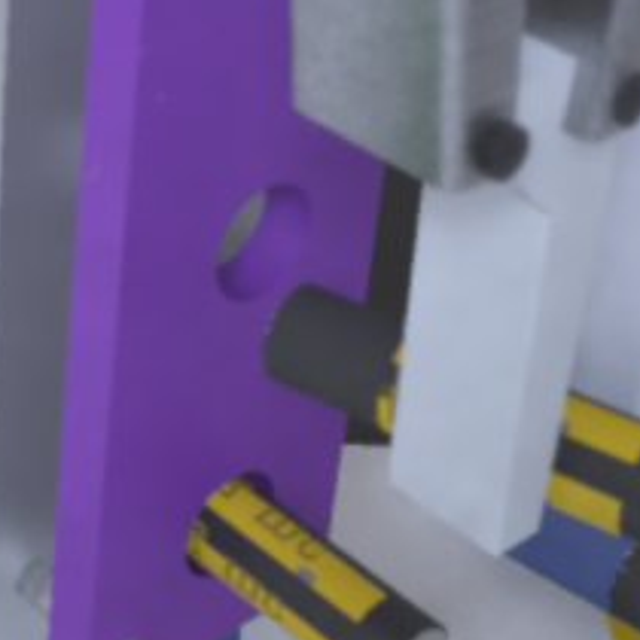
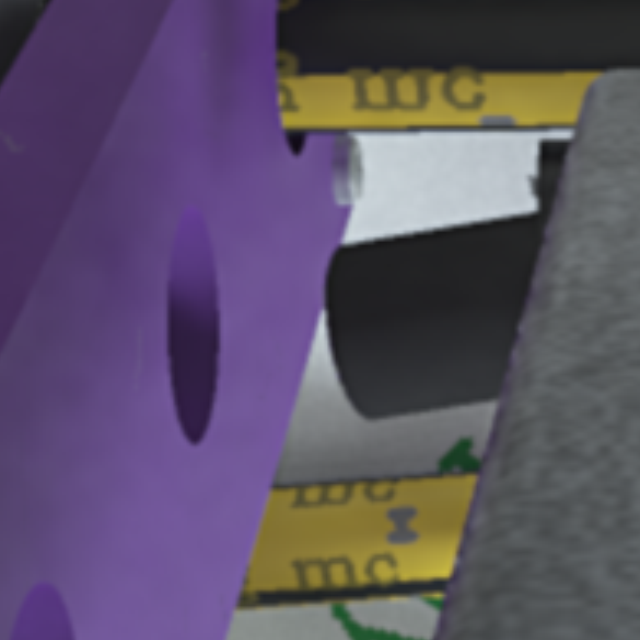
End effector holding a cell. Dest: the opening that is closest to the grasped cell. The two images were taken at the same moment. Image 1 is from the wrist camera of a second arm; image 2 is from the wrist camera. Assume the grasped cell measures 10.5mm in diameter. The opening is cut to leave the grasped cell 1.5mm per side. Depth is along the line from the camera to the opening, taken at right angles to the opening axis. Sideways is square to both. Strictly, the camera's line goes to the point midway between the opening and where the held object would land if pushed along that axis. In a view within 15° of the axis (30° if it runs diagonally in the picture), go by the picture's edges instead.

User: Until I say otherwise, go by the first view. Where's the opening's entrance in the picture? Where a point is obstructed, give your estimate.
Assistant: [264, 243]
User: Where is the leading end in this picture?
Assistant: [290, 330]
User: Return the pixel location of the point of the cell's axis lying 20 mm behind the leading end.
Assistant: [465, 406]
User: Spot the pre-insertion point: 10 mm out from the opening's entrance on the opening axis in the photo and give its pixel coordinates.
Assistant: [334, 288]
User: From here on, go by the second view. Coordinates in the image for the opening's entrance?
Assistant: [194, 325]
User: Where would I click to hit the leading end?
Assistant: [351, 333]
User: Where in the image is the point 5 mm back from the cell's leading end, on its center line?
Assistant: [433, 319]
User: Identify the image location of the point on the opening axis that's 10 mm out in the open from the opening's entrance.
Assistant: [371, 323]
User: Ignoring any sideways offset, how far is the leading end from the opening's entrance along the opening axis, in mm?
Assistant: 7.9 mm
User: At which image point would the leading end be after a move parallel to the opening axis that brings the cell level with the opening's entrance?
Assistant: [216, 335]
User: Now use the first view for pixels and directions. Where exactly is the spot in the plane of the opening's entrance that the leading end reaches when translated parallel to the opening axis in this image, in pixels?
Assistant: [235, 293]
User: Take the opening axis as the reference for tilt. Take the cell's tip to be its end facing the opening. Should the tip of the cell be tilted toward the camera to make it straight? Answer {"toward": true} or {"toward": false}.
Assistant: {"toward": false}
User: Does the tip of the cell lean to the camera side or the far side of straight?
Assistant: It leans to the camera side, by 6.7°.
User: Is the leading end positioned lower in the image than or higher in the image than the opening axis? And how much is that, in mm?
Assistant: 6.0 mm lower
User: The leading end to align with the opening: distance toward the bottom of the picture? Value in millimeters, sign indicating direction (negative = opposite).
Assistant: -6.0
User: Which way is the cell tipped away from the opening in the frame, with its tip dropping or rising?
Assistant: dropping
